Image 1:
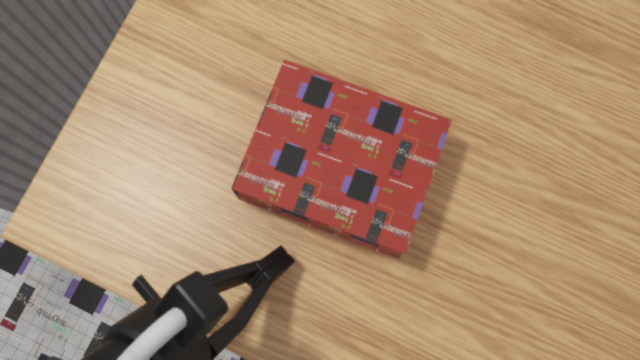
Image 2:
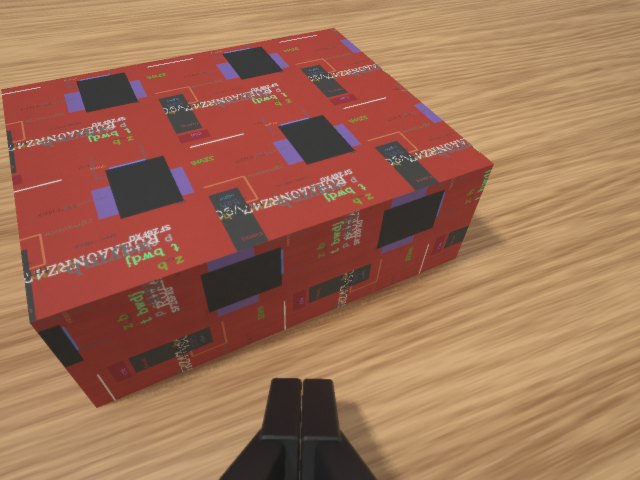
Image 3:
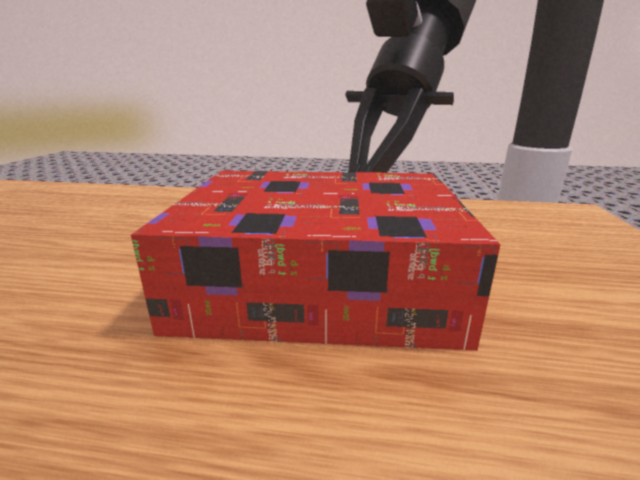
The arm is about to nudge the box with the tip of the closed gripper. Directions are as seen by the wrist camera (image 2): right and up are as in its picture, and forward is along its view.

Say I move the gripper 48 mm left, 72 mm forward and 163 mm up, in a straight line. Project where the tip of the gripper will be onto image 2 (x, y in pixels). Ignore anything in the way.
(204, 8)

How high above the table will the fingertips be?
68 mm

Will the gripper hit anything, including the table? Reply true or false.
true

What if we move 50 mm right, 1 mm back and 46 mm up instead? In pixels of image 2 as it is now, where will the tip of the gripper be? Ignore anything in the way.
(463, 271)
